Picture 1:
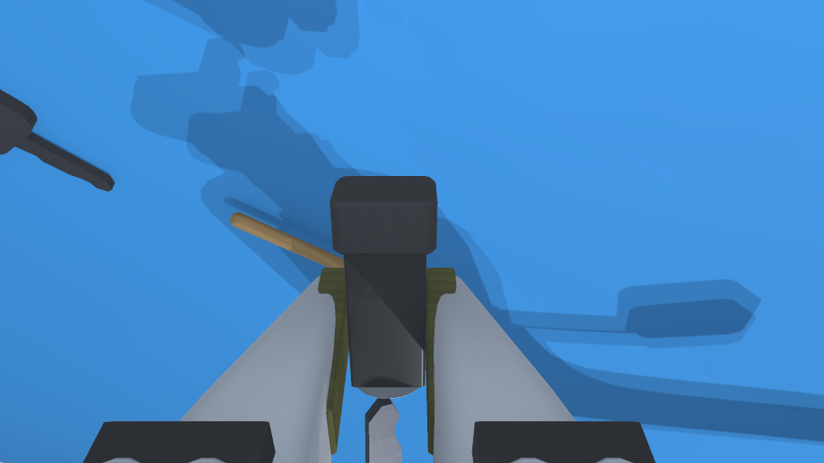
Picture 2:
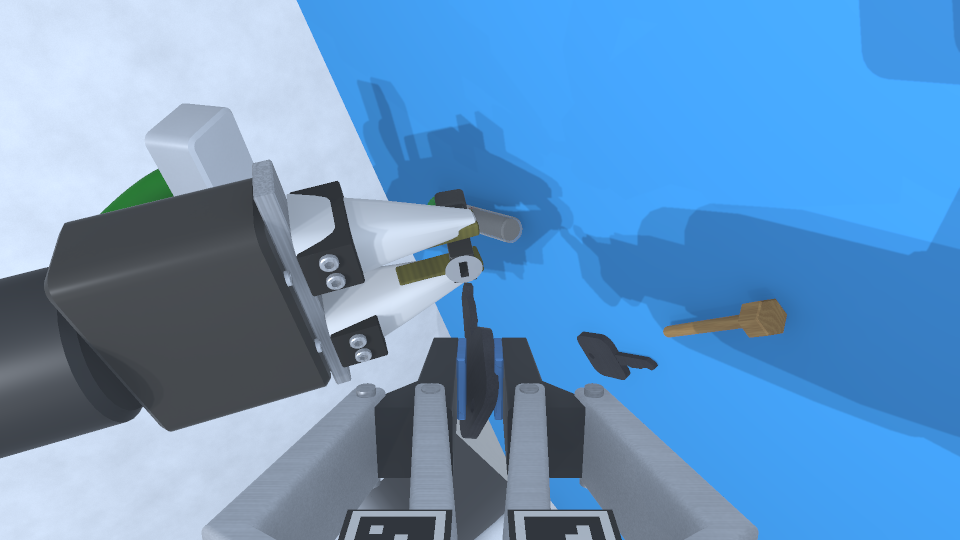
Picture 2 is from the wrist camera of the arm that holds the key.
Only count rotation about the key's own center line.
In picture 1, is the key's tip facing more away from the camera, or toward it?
toward
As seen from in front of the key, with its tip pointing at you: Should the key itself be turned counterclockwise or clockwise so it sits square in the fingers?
clockwise
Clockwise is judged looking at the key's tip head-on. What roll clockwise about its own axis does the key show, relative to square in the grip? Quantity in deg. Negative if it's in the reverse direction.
-17
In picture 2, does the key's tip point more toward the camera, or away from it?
away
